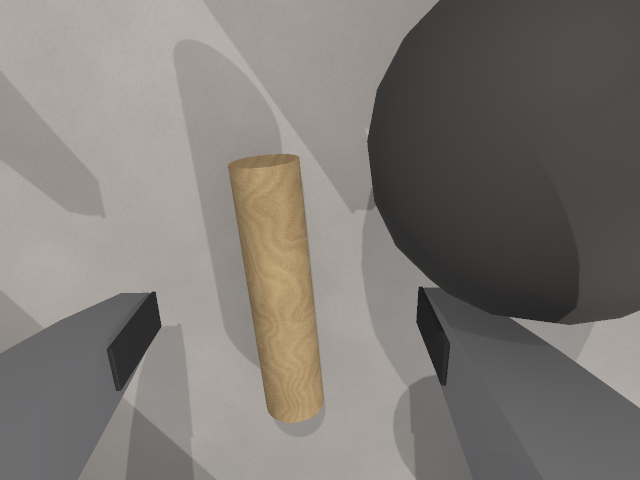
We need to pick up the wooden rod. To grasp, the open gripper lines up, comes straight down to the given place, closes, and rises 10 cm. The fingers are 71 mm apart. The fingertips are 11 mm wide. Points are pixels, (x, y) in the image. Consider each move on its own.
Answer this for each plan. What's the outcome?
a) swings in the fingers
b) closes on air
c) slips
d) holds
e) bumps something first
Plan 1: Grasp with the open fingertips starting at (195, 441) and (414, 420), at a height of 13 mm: b
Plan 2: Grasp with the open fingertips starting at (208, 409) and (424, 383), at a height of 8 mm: d
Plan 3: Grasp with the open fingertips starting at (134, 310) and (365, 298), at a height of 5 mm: d
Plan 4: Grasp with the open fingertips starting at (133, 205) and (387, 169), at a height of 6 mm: e
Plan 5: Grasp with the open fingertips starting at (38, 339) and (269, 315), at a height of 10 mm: e
